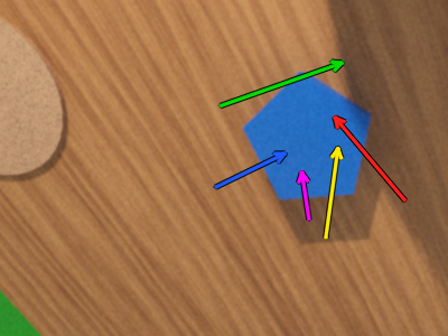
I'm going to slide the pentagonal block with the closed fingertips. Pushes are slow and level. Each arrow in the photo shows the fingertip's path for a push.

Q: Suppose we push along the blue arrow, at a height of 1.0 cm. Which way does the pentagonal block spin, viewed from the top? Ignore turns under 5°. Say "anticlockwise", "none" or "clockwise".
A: none
